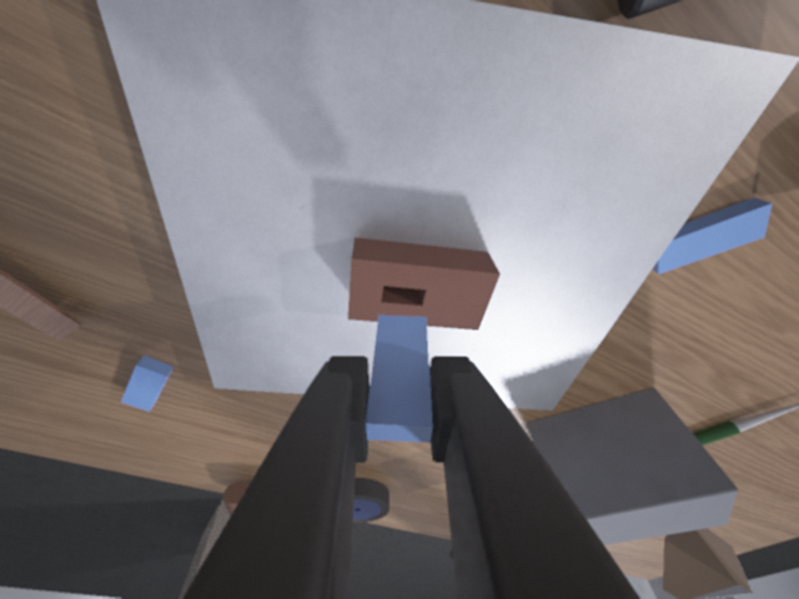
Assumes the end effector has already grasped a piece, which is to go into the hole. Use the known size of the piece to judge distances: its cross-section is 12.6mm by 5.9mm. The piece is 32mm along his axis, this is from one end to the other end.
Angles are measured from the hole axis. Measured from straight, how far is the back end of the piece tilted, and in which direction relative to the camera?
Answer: 2.0°, away from the camera
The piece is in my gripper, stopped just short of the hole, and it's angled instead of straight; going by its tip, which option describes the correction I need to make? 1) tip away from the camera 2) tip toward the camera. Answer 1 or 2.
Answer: 1
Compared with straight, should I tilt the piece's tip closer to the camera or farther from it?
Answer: Farther from the camera.
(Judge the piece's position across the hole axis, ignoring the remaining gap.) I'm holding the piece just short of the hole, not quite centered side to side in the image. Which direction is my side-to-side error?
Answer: Leftward.
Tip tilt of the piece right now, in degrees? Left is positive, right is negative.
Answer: -4.2°
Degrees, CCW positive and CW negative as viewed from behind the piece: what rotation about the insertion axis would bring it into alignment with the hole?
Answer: -7.0°
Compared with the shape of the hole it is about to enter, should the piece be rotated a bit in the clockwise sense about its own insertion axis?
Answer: Yes
